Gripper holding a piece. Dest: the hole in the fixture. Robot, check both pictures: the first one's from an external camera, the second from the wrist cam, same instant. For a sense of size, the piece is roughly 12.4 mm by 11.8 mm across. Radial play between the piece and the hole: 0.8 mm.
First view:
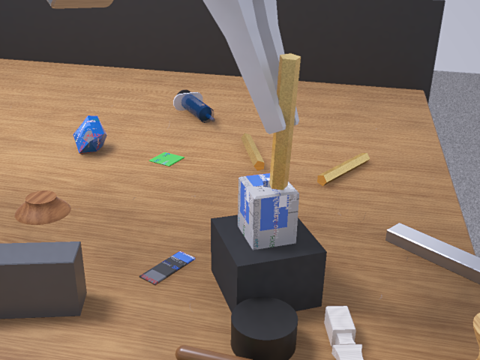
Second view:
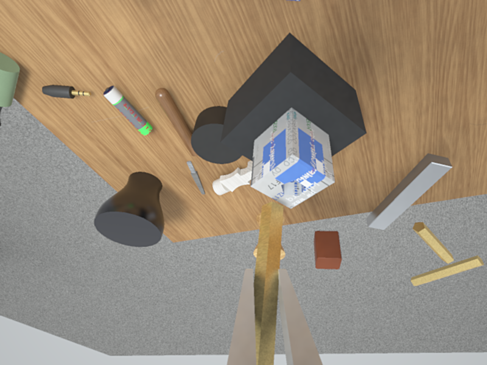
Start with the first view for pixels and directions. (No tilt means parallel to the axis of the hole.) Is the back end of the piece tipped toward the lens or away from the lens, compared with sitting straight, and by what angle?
Toward the lens, 4°
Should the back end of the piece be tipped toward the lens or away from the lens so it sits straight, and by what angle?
Away from the lens, 4°
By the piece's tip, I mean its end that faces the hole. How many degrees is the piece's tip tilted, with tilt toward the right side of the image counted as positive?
-2°
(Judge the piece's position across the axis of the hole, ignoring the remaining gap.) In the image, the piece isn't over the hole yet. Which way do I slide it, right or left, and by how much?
Left, 4.3 mm
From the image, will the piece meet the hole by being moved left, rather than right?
Yes
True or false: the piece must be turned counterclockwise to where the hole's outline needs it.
False
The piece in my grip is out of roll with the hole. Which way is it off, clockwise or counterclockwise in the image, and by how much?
Counterclockwise, by 10°.
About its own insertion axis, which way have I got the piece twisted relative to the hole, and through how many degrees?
Counterclockwise, through 10 degrees.
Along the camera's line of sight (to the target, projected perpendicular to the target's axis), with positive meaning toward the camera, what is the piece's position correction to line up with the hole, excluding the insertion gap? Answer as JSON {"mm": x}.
{"mm": -14.8}
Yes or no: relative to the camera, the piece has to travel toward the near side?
No
